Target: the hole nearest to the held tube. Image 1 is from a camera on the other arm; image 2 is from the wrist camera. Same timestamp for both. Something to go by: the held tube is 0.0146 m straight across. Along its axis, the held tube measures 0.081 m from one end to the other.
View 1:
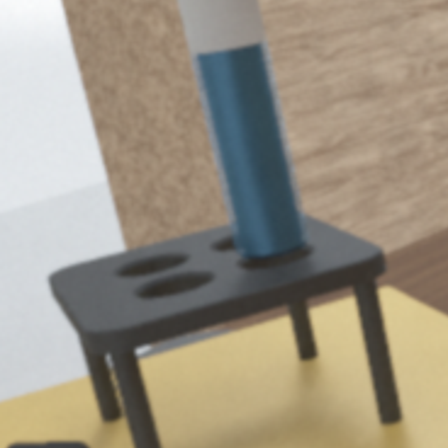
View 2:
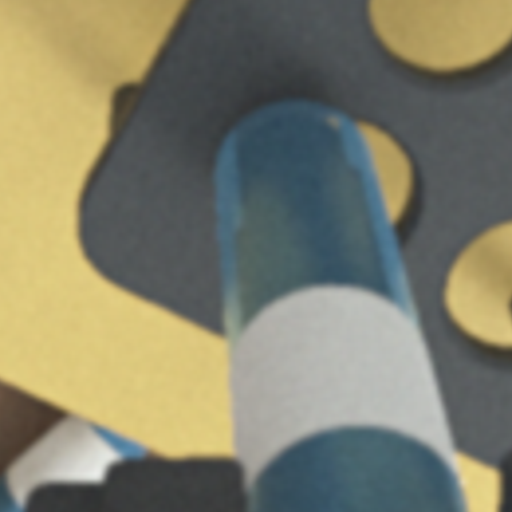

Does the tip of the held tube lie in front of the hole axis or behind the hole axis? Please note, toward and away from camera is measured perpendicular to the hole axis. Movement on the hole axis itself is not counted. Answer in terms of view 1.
in front

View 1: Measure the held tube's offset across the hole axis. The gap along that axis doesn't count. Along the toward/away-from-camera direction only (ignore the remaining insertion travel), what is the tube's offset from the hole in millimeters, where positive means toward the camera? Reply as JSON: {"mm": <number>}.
{"mm": 5.6}
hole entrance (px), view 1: (275, 256)
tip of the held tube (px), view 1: (274, 249)
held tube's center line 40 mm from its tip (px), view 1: (229, 49)
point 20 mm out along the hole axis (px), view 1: (254, 162)
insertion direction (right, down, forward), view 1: [0.16, 0.94, 0.31]
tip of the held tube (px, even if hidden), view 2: (294, 171)
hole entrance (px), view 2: (335, 198)
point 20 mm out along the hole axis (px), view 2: (353, 288)
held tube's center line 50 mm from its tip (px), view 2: (340, 441)
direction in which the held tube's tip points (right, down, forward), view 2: [-0.04, -0.40, 0.92]
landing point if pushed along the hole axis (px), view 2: (292, 160)
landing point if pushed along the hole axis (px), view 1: (277, 262)
